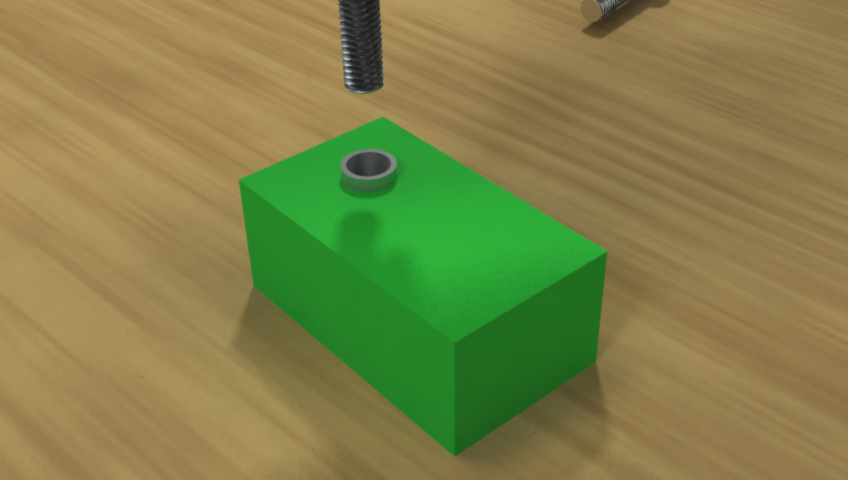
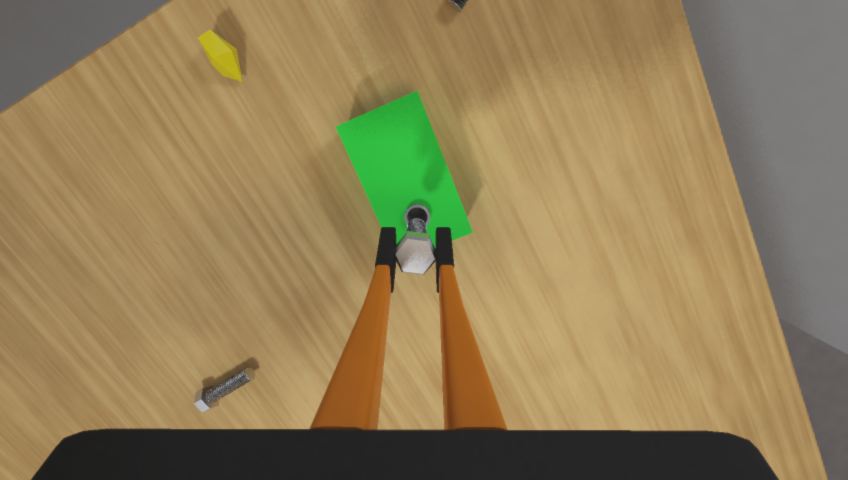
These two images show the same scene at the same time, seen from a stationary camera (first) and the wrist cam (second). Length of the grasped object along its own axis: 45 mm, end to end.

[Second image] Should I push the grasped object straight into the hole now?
Yes. It's lined up and straight, so push it straight in.
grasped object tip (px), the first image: (364, 85)
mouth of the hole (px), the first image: (368, 164)
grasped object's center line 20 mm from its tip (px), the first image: (359, 8)
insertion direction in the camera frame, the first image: [0.02, 0.80, 0.59]
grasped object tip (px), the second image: (416, 227)
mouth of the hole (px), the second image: (417, 217)
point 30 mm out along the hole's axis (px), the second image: (416, 230)
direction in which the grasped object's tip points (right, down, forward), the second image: [-0.01, -0.29, 0.96]
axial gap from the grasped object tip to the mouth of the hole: 2.26 cm
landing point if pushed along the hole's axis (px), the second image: (417, 217)
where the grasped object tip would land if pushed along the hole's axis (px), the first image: (368, 163)

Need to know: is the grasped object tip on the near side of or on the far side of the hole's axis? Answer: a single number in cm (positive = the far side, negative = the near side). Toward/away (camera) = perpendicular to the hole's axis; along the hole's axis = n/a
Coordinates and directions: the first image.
0.01
